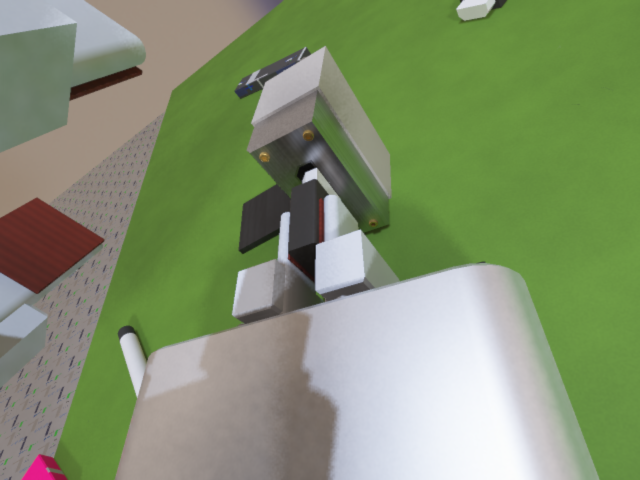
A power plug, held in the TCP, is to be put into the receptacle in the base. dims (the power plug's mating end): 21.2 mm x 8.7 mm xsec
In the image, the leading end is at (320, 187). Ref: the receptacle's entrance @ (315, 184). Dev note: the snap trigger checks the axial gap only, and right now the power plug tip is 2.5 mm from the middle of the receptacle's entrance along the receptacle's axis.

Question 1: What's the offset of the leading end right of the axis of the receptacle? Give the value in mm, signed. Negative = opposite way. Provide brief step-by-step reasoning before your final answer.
Leading end at (320, 187), receptacle at (315, 184)
Gap along the axis ≈ 2.5 mm
Pushed straight in, it lands at (321, 183)
Its miss has a component of 5.3 px right
Scale that way ≈ 2.34 px/mm
Offset = 5.3 / 2.34 = 2.3 mm
Answer: 2.3

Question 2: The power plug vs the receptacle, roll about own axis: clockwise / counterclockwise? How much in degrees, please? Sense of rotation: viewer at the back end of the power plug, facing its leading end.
Clockwise, 3 degrees

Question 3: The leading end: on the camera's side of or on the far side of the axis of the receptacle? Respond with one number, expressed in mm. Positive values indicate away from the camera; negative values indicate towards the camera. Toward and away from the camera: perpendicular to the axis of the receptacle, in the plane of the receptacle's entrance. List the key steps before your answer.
Leading end at (320, 187), receptacle at (315, 184)
Gap along the axis ≈ 2.5 mm
Pushed straight in, it lands at (321, 183)
Its miss has a component of 1.0 px towards the camera
Scale that way ≈ 1.75 px/mm
Offset = 1.0 / 1.75 = 0.6 mm
Answer: -0.6

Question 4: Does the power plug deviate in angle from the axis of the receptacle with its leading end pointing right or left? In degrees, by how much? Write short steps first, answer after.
Leading end at (320, 187)
10 mm back along its center line: (320, 205)
If it were straight, that would be at (318, 204)
The difference has a component of 2.2 px right
At about 2.46 px/mm, that's 2.2 / 2.46 = 0.9 mm
Its back end leans asin(0.9 / 10) = 5° that way, so its leading end points left
Answer: Left, 5 degrees
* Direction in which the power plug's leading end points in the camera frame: [0.00, -0.79, 0.61]
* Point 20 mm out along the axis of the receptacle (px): (310, 218)
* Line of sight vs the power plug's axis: 45 degrees
